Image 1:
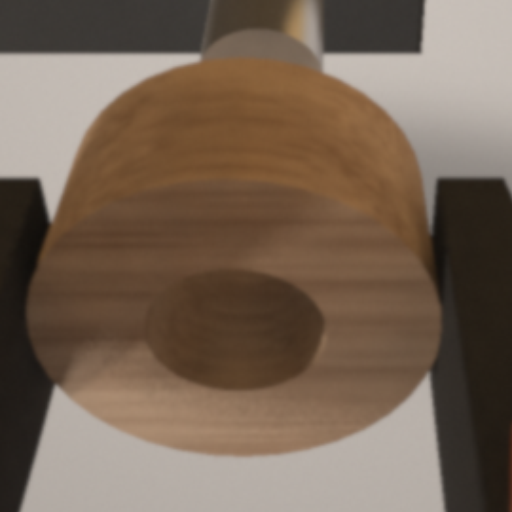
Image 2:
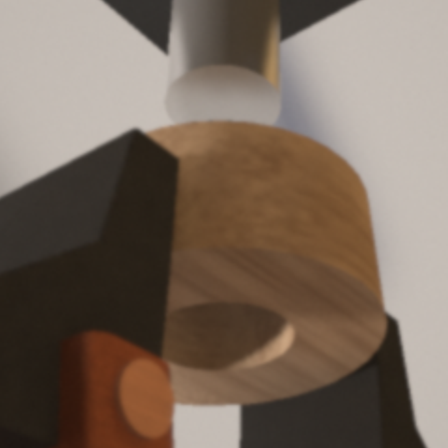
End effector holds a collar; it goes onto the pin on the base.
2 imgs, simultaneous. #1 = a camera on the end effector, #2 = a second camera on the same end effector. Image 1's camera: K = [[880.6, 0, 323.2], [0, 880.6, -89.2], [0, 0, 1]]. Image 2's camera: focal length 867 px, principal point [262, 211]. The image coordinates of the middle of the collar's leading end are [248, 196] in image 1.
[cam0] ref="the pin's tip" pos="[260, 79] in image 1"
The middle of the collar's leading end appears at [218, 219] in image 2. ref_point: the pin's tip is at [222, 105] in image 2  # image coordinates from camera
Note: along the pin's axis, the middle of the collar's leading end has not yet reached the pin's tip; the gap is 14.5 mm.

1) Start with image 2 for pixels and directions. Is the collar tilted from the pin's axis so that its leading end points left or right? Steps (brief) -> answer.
Leading end at [218, 219]
10 mm back along its center line: [220, 310]
If it were straight, that would be at [215, 312]
The difference has a component of 5.0 px right
At about 11.16 px/mm, that's 5.0 / 11.16 = 0.4 mm
Its back end leans asin(0.4 / 10) = 2° that way, so its leading end points left
Answer: Left

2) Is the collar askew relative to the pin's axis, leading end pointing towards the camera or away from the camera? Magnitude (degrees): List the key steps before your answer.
If it were straight, the collar would be seen about 56° from end-on
It's seen about 55° from end-on
Its back end leans 56 - 55 = 1° towards the camera, so its leading end points away from the camera
Answer: 1° away
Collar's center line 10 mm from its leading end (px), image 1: [238, 298]
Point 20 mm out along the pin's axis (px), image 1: [244, 252]
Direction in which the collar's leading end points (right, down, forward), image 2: [-0.05, -0.81, 0.59]
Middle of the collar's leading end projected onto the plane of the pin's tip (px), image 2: [222, 105]
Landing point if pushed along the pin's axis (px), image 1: [259, 79]
